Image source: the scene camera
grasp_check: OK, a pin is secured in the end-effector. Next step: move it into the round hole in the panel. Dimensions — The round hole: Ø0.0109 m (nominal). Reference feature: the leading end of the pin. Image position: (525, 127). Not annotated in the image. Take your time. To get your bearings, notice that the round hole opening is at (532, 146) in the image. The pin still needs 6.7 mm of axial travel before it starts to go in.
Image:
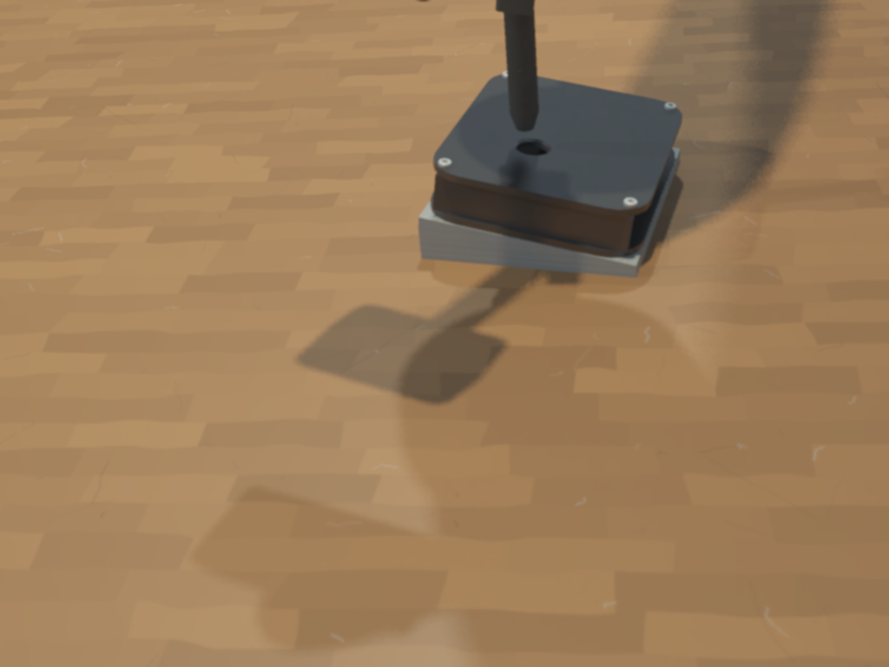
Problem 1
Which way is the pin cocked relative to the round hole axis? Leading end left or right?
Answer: right
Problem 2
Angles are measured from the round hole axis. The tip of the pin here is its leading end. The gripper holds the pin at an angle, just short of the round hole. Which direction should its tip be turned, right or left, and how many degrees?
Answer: Left, 8.7 degrees
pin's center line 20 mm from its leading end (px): (522, 70)
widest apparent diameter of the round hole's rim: 33 px
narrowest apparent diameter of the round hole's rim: 15 px
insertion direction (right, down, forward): [-0.07, 0.81, 0.58]
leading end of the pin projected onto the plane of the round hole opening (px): (523, 145)
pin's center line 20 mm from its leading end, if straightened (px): (531, 70)
